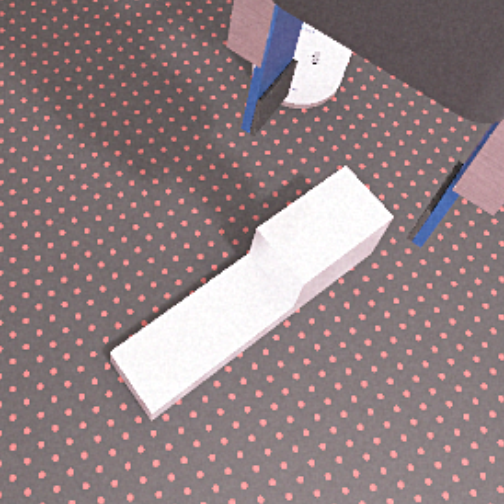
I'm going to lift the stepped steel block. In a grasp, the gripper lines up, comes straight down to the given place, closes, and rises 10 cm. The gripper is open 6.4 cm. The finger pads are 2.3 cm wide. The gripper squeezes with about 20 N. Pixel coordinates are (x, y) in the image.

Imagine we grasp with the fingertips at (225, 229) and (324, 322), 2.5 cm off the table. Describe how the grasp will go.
It's held firmly, and lifts cleanly.
